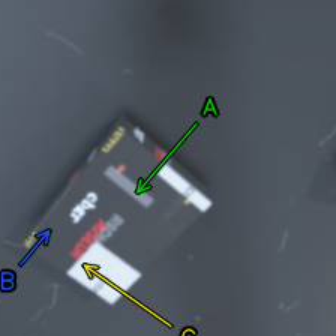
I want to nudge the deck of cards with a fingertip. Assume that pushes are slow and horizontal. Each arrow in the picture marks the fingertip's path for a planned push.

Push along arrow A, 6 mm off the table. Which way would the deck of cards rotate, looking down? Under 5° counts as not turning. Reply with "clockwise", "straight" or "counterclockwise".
straight
